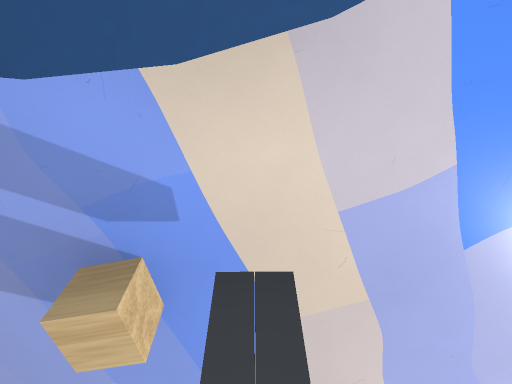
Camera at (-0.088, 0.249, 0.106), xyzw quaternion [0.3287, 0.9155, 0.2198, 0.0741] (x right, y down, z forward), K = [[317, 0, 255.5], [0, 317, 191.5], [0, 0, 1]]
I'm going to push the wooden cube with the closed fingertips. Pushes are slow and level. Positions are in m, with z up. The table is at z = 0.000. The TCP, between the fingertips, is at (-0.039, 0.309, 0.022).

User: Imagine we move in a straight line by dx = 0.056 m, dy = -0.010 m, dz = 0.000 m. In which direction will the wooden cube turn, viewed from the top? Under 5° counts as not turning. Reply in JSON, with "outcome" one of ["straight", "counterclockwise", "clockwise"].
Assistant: {"outcome": "clockwise"}
